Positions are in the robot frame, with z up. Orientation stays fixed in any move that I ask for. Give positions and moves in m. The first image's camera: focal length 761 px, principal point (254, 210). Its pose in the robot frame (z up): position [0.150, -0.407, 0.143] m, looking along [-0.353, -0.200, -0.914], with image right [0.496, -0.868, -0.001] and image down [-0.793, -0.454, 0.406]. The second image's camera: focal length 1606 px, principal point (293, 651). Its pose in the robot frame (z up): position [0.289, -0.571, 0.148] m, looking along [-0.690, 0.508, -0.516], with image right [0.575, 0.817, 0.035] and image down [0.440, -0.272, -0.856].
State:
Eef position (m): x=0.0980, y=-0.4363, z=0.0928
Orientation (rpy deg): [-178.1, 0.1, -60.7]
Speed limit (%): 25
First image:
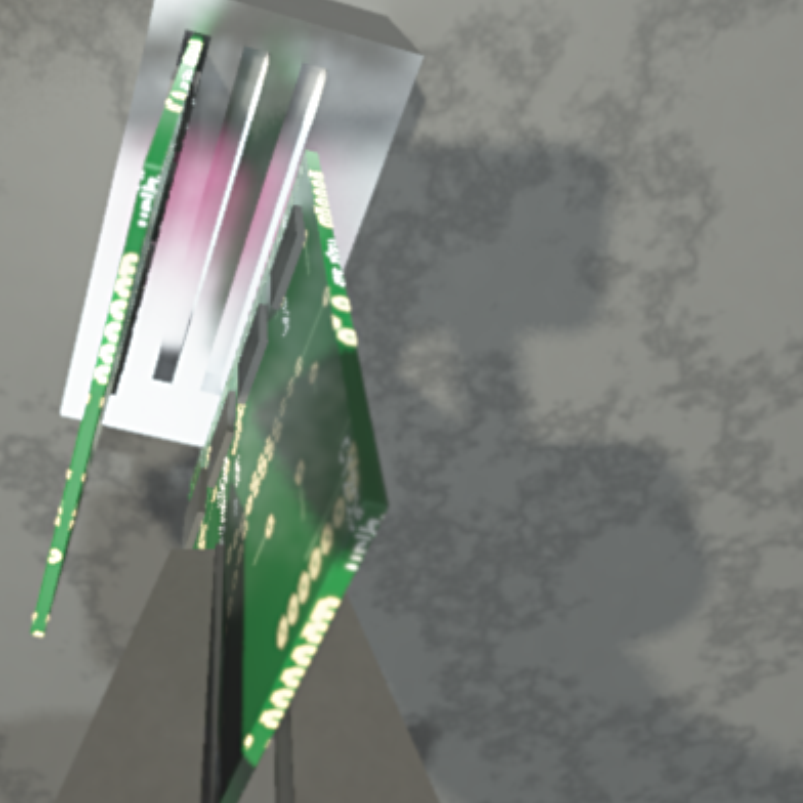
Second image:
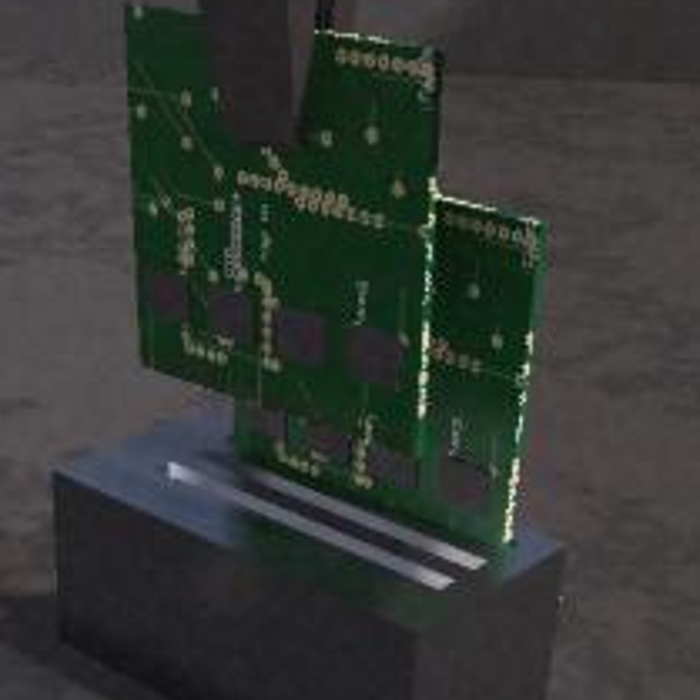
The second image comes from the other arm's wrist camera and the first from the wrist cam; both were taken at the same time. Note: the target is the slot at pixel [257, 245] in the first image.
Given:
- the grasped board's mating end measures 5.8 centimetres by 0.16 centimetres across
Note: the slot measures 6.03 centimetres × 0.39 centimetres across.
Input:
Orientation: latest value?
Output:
[-178.1, 0.1, -60.7]
